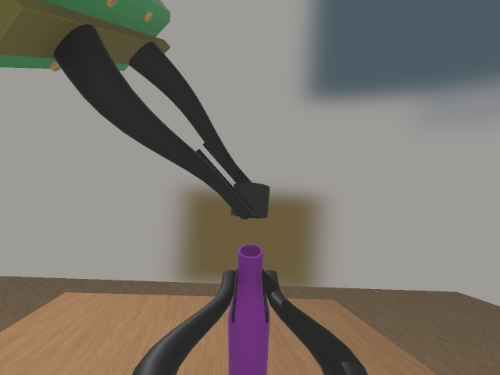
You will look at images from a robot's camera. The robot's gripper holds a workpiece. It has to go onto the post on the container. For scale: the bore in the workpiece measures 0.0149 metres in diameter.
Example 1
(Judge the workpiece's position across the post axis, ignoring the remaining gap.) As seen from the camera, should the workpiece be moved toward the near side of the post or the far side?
near

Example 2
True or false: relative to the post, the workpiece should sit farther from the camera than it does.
False

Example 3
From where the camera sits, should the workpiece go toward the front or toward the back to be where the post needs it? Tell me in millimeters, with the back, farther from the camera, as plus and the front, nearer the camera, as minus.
-2.4 mm

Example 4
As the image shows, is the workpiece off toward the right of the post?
No

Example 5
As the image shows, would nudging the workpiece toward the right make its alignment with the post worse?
No

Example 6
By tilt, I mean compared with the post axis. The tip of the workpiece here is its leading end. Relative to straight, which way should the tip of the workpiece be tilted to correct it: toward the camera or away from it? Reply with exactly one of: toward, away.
away

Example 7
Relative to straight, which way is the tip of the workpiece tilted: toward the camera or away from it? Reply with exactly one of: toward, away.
toward

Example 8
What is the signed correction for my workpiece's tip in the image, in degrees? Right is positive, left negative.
4°

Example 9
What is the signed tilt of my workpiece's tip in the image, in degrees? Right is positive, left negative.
-4°
